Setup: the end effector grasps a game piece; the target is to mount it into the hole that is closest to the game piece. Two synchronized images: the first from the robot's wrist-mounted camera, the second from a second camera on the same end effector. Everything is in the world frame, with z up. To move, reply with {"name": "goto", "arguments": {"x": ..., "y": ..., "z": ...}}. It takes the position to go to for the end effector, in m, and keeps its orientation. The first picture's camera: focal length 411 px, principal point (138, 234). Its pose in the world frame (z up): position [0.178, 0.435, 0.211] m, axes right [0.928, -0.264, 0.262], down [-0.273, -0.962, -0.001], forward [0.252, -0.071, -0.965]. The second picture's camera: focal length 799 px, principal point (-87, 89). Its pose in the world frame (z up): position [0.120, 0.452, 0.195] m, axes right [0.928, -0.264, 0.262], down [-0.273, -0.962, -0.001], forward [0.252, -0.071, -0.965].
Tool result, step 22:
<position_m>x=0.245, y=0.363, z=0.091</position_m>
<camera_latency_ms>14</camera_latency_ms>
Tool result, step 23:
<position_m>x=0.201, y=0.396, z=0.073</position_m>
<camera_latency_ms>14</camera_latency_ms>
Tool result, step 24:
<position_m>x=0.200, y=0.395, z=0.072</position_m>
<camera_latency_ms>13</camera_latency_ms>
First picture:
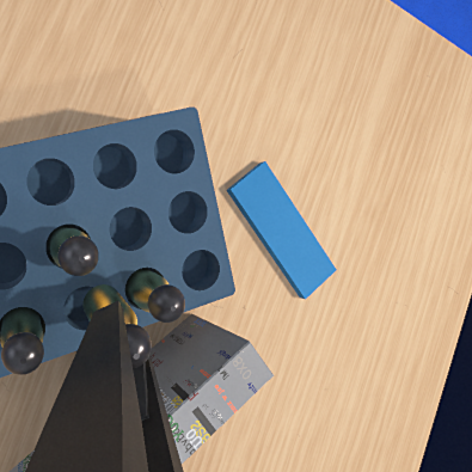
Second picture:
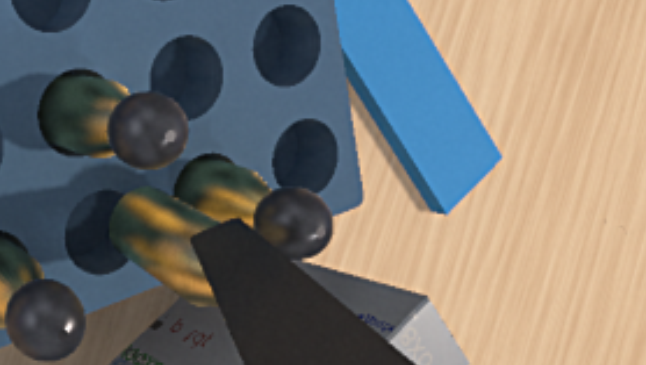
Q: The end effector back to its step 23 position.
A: {"name": "goto", "arguments": {"x": 0.201, "y": 0.396, "z": 0.073}}
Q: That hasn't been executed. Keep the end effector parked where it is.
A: {"name": "goto", "arguments": {"x": 0.200, "y": 0.395, "z": 0.072}}
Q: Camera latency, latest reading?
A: 13 ms
